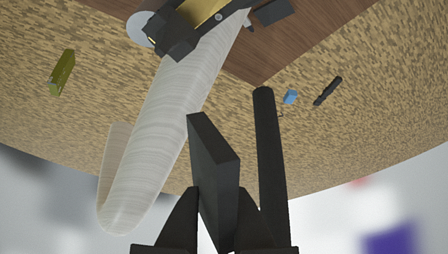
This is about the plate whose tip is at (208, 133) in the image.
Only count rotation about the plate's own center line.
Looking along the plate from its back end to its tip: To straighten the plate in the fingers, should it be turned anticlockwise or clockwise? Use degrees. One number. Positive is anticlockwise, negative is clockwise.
+23
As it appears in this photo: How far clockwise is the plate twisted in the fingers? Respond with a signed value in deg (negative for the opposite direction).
-23
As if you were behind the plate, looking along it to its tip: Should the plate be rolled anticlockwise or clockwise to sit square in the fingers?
Anticlockwise
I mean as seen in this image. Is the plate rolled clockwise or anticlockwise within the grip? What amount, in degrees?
Anticlockwise, 23°
